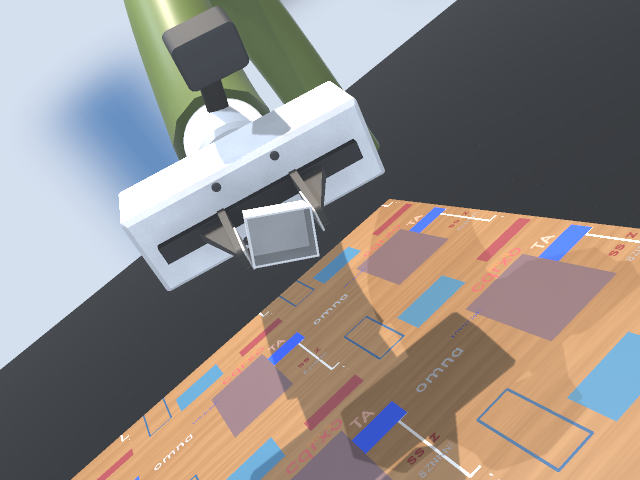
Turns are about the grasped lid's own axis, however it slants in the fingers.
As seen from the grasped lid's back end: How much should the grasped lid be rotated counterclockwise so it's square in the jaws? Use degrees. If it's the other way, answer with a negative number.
-19
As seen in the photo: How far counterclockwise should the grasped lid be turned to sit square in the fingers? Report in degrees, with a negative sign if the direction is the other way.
+19
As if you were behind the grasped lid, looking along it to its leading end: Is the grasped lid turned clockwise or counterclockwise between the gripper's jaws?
Counterclockwise
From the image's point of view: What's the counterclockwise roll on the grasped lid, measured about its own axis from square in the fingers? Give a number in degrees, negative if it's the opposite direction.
-19
